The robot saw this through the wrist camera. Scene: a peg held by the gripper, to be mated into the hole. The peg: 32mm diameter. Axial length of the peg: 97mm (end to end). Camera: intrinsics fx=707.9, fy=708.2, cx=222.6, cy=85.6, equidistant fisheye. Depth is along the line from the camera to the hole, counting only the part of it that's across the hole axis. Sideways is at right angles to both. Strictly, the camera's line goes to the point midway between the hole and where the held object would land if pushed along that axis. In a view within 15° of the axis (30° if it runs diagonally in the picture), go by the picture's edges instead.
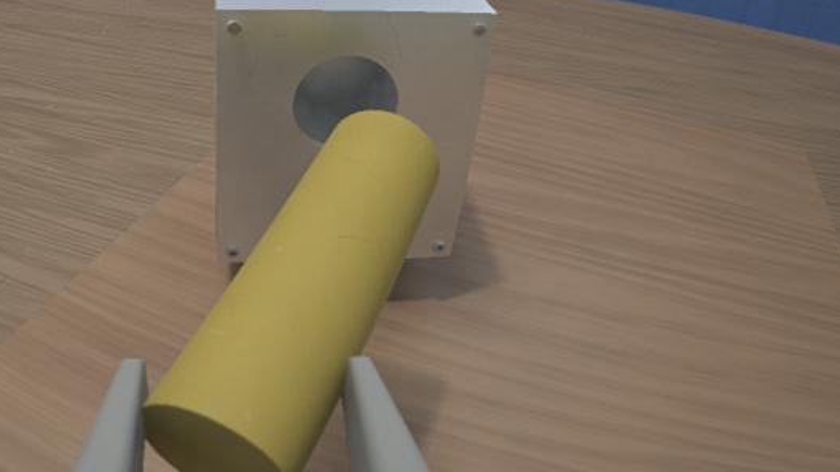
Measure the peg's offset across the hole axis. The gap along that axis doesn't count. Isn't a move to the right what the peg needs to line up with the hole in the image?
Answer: No

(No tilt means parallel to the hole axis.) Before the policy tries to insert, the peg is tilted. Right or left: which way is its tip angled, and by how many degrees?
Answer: Right, 29 degrees
